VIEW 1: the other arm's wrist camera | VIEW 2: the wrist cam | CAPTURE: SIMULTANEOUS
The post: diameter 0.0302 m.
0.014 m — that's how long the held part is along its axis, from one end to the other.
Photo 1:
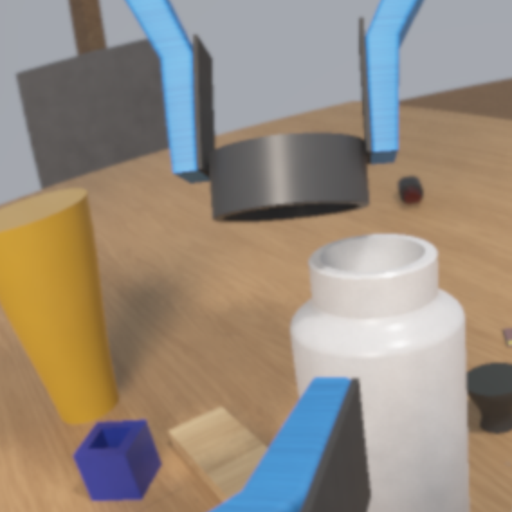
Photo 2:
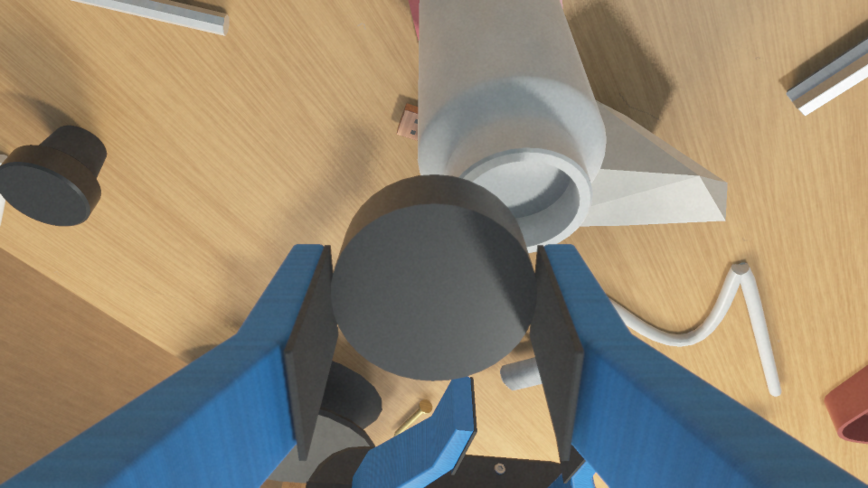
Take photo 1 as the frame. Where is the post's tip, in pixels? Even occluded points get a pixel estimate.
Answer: (372, 253)
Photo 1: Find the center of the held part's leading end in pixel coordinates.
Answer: (291, 212)
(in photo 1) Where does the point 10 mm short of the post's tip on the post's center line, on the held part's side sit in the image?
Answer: (370, 212)
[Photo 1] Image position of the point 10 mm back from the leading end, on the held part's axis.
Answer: (288, 168)
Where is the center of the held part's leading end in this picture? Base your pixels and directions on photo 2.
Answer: (433, 260)
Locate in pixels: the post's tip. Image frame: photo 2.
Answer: (519, 208)
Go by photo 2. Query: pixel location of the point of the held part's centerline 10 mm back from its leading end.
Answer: (433, 286)
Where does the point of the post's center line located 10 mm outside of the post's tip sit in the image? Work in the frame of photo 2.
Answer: (525, 243)
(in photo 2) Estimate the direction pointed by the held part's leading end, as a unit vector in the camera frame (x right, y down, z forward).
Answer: [0.00, -0.44, 0.90]
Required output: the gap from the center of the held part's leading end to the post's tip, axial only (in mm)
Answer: 12.1 mm
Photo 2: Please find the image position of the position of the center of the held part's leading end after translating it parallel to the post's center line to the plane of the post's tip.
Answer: (433, 217)
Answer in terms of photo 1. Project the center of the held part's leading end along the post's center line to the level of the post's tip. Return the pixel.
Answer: (296, 263)
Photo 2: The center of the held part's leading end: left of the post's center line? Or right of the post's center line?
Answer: left
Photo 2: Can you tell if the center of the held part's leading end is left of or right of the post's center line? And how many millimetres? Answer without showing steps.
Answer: left, 17.9 mm
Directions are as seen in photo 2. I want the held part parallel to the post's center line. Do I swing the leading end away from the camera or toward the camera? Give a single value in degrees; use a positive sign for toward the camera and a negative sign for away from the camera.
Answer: 21
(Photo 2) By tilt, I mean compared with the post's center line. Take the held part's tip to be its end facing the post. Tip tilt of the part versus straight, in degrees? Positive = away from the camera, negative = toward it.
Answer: +21°
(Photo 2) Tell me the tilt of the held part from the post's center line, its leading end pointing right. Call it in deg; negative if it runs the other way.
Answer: -2
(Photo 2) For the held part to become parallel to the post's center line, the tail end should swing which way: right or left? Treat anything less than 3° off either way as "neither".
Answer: neither
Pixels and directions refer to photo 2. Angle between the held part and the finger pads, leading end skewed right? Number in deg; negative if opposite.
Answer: 0
